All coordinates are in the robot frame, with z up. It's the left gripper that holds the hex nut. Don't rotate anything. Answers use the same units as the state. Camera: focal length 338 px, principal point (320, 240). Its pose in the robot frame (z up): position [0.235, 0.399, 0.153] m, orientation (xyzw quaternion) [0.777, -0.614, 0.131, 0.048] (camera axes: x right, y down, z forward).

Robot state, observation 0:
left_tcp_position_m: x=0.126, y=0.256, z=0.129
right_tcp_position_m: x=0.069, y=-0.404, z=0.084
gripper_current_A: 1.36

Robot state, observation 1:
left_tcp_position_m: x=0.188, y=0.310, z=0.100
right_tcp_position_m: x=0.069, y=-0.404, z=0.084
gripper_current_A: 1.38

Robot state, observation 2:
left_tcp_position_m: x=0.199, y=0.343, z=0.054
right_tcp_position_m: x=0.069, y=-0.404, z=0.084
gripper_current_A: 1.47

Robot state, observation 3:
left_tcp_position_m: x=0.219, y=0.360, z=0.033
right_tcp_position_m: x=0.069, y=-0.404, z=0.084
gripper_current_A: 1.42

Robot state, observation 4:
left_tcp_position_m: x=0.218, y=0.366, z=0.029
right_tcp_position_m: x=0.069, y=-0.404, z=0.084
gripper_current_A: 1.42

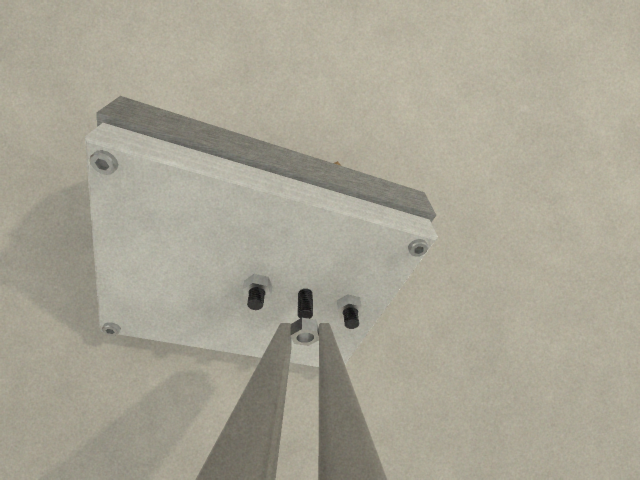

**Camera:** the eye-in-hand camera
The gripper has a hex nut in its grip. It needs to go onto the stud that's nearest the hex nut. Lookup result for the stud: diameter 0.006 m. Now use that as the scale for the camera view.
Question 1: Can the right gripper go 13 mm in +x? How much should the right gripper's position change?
x=0.013, y=0.000, z=0.000
